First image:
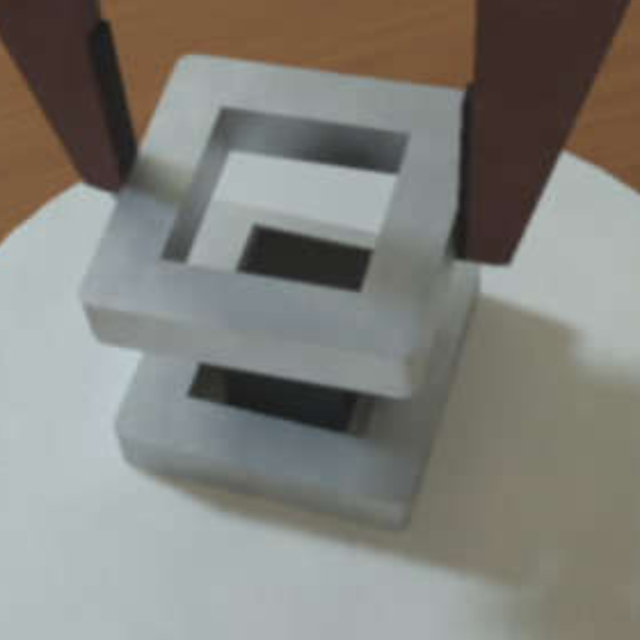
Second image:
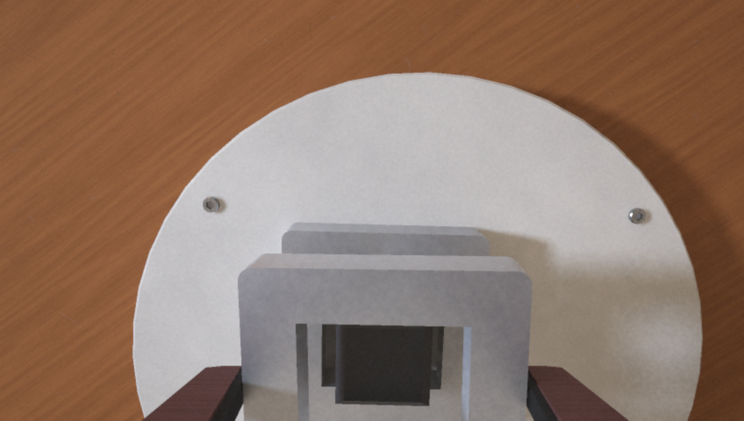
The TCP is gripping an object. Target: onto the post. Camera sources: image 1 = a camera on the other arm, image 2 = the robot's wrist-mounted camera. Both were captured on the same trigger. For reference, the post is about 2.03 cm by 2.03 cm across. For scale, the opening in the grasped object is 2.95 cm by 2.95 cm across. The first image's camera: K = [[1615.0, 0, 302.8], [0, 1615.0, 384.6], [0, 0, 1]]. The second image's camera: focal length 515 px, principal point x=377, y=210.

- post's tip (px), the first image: x=294, y=280
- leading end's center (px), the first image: x=295, y=238
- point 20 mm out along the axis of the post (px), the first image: x=286, y=198
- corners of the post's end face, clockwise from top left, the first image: x=260, y=228, x=360, y=249, x=330, y=334, x=227, y=311
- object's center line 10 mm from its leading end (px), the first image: x=287, y=195
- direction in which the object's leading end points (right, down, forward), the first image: [0.10, 0.54, 0.83]
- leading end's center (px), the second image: x=384, y=378
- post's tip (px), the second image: x=383, y=365
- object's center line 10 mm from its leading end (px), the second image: x=382, y=406
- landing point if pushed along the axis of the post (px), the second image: x=384, y=358
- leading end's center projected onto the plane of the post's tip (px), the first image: x=298, y=271
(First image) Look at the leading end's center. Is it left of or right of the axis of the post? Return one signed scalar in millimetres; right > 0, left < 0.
0.7
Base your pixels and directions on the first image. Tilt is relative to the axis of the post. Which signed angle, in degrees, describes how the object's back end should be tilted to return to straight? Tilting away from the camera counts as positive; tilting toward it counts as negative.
-2°
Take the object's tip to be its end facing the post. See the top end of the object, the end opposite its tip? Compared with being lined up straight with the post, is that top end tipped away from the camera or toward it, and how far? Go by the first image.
Away from the camera, 2 degrees.
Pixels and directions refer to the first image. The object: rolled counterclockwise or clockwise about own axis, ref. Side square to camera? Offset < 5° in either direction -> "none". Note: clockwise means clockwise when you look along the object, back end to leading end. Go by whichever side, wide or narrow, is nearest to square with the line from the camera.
clockwise
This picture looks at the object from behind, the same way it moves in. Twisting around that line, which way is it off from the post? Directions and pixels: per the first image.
Counterclockwise.
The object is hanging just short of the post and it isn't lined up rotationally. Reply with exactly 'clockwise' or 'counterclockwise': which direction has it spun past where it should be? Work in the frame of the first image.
counterclockwise
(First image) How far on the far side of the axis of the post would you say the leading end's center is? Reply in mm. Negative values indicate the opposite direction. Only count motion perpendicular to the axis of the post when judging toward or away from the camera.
1.5
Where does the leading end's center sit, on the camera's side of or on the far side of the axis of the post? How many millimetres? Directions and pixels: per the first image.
far side, 1.5 mm
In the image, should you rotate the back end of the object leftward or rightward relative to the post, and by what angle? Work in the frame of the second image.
Rightward, 3°
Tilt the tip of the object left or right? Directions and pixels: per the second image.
Left
